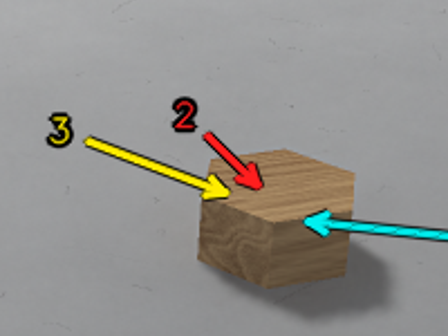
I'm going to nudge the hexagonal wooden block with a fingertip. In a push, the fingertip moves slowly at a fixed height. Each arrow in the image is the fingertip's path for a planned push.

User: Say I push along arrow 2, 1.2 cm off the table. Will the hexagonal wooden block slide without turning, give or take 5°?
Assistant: Yes
